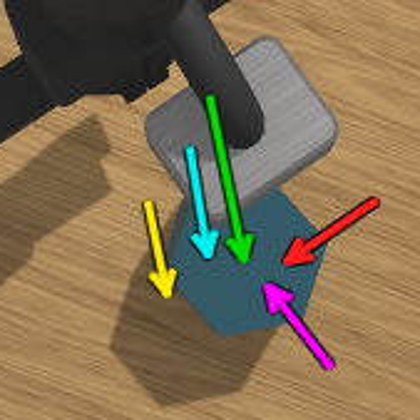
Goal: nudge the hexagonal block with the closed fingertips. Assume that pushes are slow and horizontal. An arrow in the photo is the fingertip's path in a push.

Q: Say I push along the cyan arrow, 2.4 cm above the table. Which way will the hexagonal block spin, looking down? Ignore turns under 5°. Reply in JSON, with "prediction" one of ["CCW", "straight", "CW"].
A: {"prediction": "CCW"}
